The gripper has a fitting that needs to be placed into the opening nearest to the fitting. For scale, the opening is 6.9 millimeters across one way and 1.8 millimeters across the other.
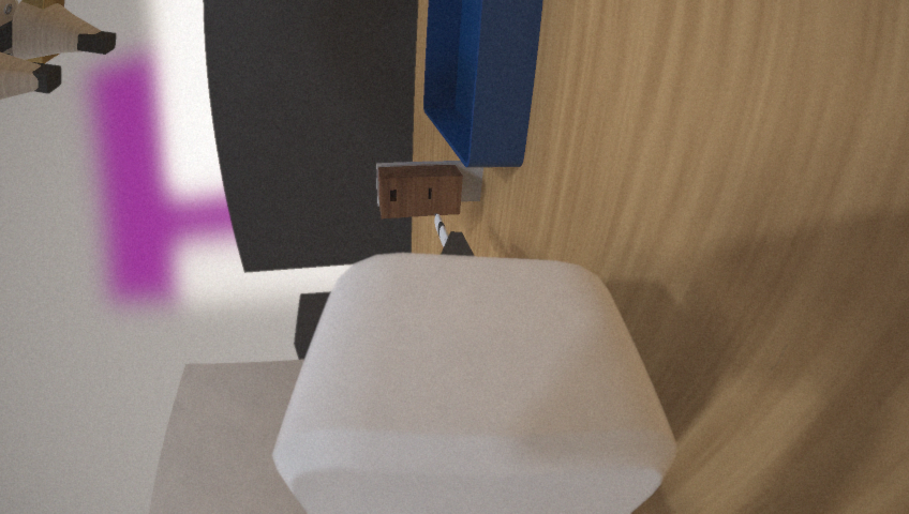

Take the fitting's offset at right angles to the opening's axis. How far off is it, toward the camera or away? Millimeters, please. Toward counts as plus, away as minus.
-3.5 mm
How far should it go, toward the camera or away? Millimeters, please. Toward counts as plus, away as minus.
+3.5 mm
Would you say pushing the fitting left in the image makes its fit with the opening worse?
Yes
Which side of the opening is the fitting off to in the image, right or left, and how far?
Left, 1.9 mm
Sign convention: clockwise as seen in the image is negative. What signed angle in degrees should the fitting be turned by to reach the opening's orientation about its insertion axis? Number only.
-11
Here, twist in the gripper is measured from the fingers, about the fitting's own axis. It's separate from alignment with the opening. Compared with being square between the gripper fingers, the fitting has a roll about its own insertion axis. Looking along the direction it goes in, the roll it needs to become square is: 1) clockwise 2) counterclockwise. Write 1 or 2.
1
